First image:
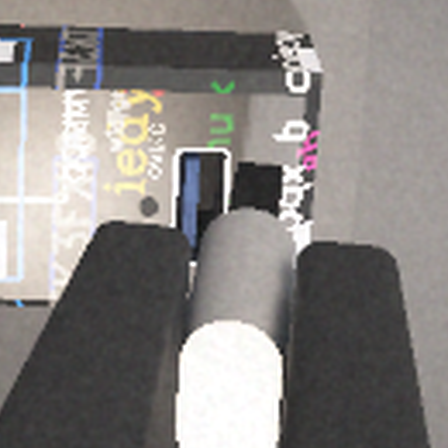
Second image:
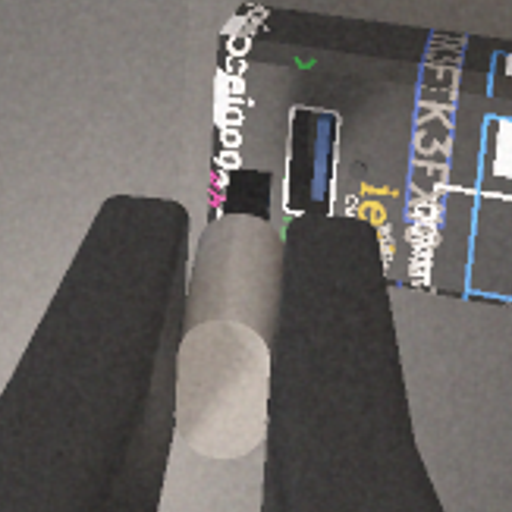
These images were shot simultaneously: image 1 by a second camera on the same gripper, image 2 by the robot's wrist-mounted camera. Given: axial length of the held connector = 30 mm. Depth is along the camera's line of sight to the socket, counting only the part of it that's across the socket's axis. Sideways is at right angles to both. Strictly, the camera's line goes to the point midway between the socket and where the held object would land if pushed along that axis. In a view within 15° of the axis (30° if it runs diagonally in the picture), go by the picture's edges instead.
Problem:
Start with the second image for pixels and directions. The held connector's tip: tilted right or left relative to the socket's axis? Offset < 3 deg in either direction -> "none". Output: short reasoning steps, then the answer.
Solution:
Tip at (248, 220)
30 mm back along its center line: (222, 389)
If it were straight, that would be at (167, 382)
The difference has a component of 52.7 px right
At about 11.92 px/mm, that's 52.7 / 11.92 = 4.4 mm
Its rear end leans asin(4.4 / 30) = 8° that way, so its tip points left
Final answer: left
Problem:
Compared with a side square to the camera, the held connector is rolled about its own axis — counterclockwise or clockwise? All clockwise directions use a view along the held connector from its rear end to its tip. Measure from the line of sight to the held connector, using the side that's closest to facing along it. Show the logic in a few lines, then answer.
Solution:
Across its tip, its midline runs from (226, 218) to (269, 222)
Square to the camera, that would run from (227, 217) to (269, 224)
So it's rolled about 4° counterclockwise
Final answer: counterclockwise
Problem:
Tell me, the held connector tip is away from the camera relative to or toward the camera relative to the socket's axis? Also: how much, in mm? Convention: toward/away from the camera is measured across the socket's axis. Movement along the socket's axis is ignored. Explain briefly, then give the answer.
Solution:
The second image: tip at (248, 220), socket at (311, 162)
The first image: tip at (256, 219), socket at (199, 207)
Let g be the gap along the axis, d the offset away from the second image's camera, and s the offset to the right in the second image
s ≈ -3.5 mm
In the second image it looks 8.3 mm out along the axis: 0.45 g + 0.89 d + 0.02 s = 8.3
In the first image it looks 1.8 mm out along the axis: 0.45 g - 0.79 d - 0.41 s = 1.8
Solving: g = 9.2 mm, d = 4.8 mm
Final answer: away, 4.8 mm
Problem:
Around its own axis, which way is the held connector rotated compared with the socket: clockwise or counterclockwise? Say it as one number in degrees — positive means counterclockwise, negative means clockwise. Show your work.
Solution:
Across its tip, its midline runs from (226, 218) to (269, 222)
Matched to the socket, that would run from (226, 218) to (269, 222)
So it's rolled about 0°
Final answer: 0
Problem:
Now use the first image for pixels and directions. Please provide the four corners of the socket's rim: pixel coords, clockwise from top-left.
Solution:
(178, 150), (227, 151), (220, 262), (173, 261)
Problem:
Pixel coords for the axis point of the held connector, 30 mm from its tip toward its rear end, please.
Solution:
(228, 398)
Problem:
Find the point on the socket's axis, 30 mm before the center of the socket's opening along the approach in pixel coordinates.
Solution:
(217, 371)
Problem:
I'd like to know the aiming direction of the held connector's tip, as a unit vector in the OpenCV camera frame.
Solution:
[0.10, -0.24, 0.96]
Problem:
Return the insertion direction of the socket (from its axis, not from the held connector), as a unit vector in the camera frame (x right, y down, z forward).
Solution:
[-0.06, -0.25, 0.97]
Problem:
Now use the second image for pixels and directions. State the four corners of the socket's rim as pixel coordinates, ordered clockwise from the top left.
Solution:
(293, 107), (337, 114), (329, 217), (286, 209)
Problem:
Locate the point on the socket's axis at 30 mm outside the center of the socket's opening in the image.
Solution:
(250, 301)
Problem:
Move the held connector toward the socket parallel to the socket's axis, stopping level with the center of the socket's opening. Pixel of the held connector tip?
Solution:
(266, 183)
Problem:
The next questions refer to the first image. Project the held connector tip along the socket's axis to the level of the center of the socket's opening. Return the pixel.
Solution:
(249, 178)
